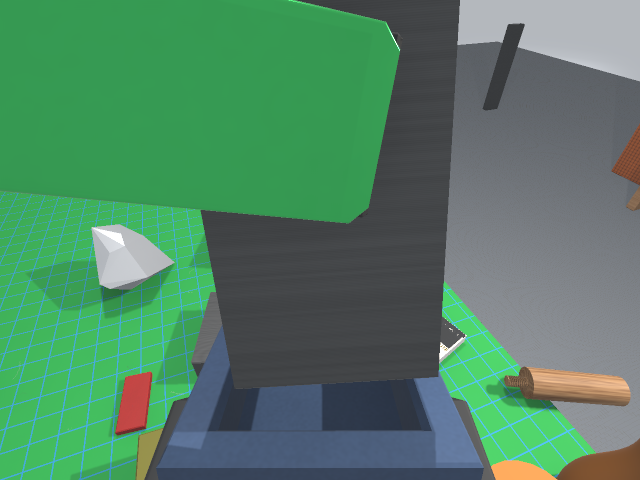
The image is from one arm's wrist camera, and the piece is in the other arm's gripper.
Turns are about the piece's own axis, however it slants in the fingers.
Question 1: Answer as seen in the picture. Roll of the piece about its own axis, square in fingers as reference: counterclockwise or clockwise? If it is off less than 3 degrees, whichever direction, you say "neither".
counterclockwise

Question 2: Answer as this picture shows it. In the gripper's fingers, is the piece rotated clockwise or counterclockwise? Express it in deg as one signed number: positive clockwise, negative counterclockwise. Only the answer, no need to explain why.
-10

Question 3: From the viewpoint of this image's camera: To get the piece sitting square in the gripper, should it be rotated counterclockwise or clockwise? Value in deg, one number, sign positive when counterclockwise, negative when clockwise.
-10
